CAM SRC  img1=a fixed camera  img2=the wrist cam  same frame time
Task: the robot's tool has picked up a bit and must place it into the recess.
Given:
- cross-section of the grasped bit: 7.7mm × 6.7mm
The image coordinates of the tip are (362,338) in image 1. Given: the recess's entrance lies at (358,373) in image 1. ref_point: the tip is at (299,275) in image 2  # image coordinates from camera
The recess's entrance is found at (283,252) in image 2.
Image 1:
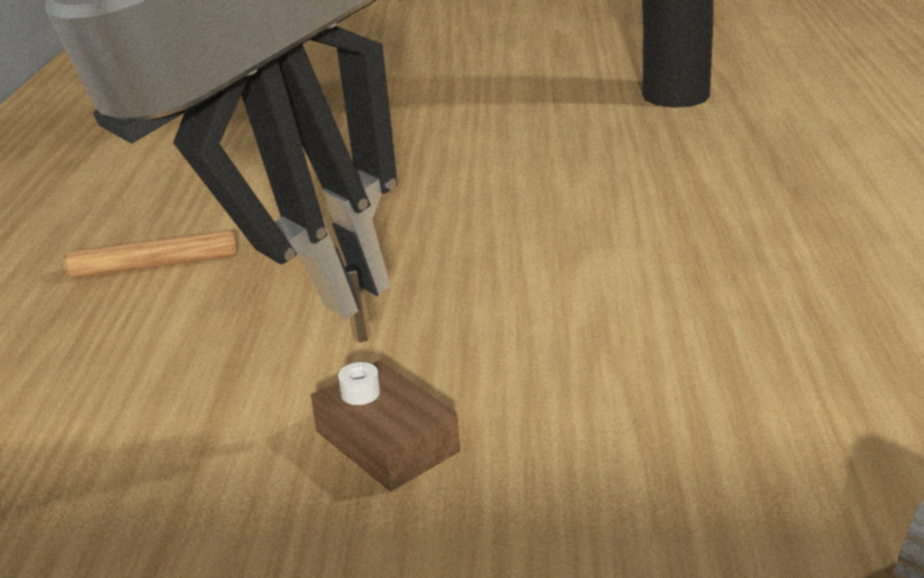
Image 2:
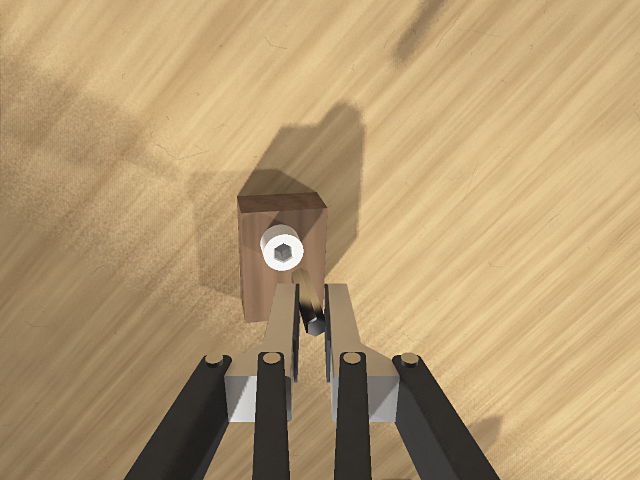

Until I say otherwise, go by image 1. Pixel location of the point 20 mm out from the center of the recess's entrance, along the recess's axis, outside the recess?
(353,334)
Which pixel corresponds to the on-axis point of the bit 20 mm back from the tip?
(355,298)
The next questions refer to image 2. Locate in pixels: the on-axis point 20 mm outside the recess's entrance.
(292,276)
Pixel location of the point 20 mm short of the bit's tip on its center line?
(308,303)
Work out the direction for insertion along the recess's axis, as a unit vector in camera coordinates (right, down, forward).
[-0.22, -0.43, 0.88]
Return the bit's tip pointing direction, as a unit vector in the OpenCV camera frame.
[-0.18, -0.43, 0.88]
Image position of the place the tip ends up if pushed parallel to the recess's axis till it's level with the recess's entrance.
(291,255)
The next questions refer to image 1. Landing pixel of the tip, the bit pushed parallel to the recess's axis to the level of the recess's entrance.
(366,372)
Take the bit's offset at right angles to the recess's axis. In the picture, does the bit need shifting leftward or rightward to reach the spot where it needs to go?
It needs shifting leftward.
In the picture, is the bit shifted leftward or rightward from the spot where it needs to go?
It's shifted rightward.
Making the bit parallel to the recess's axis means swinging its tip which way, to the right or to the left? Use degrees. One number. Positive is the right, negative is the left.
-1.9
